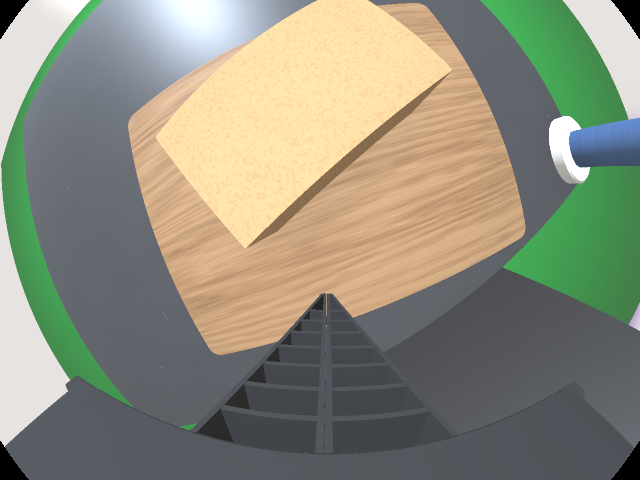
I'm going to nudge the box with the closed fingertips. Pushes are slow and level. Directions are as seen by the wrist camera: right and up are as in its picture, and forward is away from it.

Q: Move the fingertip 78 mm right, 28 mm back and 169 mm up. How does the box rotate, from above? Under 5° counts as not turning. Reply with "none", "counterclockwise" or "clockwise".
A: counterclockwise
